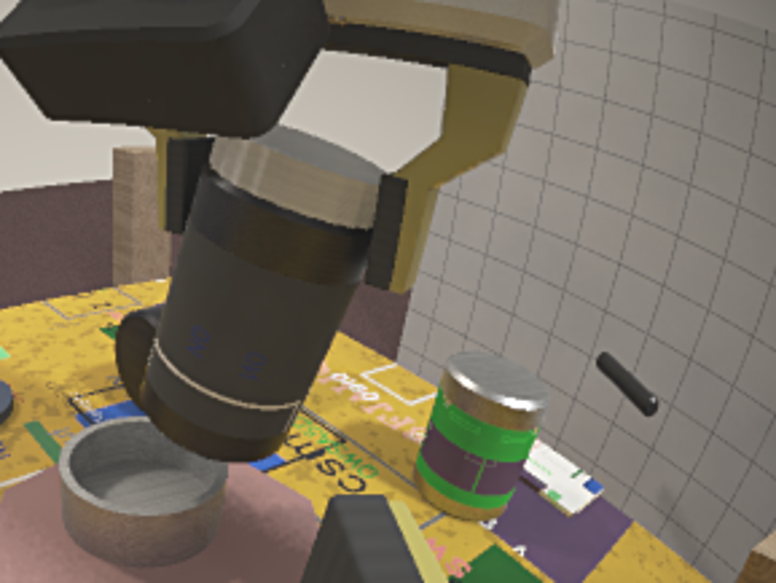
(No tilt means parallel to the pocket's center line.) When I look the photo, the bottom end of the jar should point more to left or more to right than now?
right
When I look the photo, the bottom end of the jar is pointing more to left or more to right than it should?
left
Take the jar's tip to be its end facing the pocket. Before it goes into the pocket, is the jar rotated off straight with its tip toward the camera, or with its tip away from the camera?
It's rotated with its tip away from the camera.
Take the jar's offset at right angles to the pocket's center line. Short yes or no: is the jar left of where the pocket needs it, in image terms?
No
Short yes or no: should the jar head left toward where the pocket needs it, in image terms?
Yes
